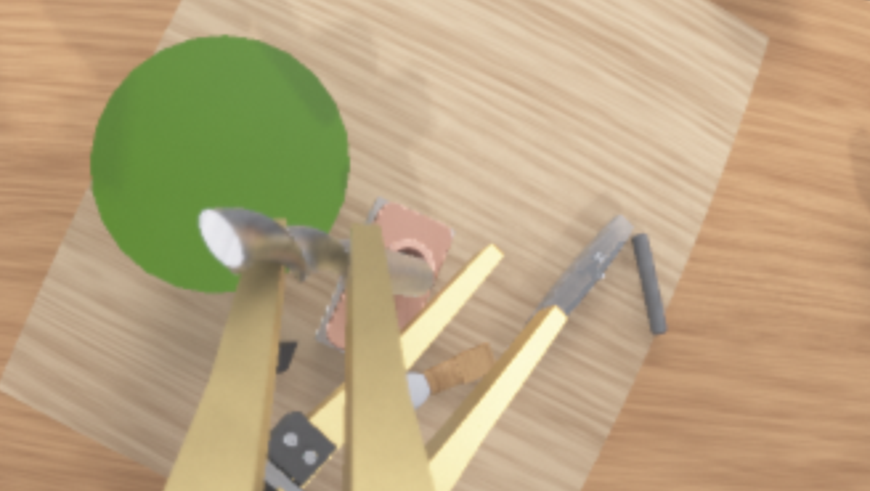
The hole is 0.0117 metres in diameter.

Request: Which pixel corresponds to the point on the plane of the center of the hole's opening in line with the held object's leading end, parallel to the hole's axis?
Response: (408, 278)
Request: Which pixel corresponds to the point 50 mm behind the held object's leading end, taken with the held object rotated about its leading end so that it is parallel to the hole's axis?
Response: (442, 274)
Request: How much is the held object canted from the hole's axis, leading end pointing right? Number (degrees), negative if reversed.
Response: +22
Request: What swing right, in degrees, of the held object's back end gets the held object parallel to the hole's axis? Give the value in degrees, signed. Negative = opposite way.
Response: +22
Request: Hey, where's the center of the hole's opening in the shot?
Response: (408, 265)
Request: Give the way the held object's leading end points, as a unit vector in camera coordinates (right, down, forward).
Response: [0.42, 0.03, 0.91]
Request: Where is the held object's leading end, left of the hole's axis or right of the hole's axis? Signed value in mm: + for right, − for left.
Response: 0.0
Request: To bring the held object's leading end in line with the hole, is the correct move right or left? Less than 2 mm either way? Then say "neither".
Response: neither
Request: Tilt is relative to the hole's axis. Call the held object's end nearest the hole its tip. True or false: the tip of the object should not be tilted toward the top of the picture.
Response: False
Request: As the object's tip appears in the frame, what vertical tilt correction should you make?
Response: Tip tilted up
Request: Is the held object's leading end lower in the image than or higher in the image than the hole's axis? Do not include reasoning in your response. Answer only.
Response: lower
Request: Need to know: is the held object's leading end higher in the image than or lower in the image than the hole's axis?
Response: lower
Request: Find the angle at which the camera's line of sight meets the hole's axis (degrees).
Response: 6 deg
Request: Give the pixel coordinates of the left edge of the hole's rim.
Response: (389, 265)
